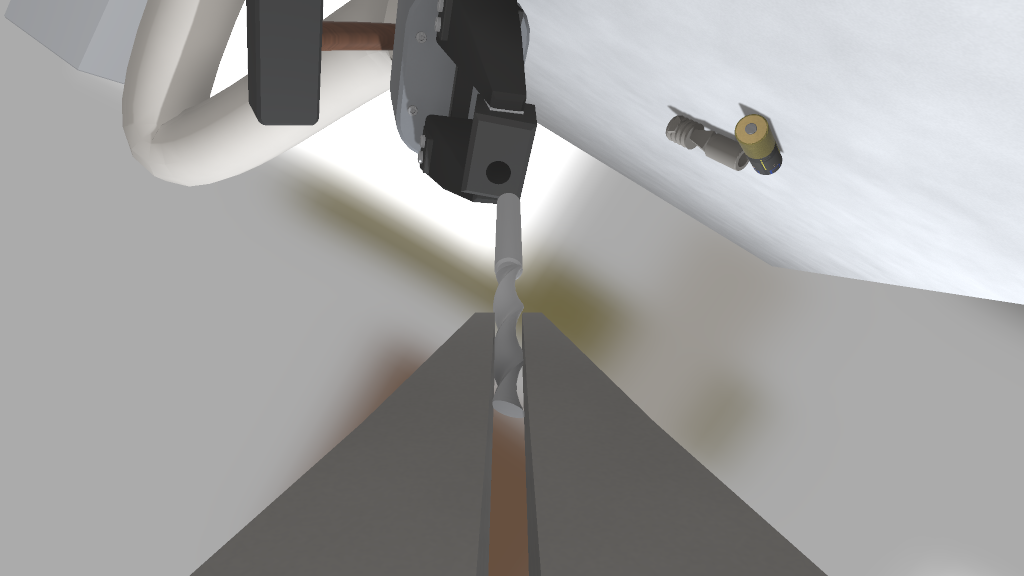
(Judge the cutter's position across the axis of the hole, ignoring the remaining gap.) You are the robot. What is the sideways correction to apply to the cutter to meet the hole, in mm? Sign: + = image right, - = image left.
-3.6 mm
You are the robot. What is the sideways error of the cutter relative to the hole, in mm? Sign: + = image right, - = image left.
+3.6 mm
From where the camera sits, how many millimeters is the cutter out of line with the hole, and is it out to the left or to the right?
3.6 mm, to the right
